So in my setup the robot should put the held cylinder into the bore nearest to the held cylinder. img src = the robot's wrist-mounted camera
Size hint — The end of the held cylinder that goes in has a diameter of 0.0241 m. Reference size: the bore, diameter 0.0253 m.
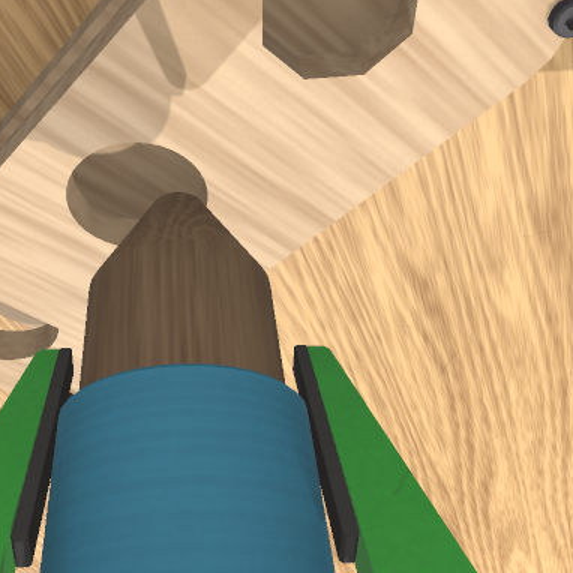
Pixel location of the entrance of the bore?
(137, 198)
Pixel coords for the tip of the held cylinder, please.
(177, 208)
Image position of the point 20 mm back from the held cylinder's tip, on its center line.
(181, 333)
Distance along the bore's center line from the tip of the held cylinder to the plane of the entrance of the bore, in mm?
13.0 mm
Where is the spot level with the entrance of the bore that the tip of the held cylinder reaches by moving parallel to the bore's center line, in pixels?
(176, 155)
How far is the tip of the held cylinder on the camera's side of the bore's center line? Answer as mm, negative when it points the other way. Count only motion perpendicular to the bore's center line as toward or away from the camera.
10.1
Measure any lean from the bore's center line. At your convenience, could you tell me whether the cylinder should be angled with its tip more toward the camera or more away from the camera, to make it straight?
Away
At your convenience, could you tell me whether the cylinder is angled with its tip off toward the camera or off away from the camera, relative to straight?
Toward
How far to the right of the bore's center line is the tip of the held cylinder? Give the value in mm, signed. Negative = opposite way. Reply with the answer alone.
6.7
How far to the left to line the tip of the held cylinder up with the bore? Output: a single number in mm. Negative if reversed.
6.7
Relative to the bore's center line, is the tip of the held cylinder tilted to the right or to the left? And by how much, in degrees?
left, 1 degree
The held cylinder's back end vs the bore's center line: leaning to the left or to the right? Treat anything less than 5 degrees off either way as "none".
none
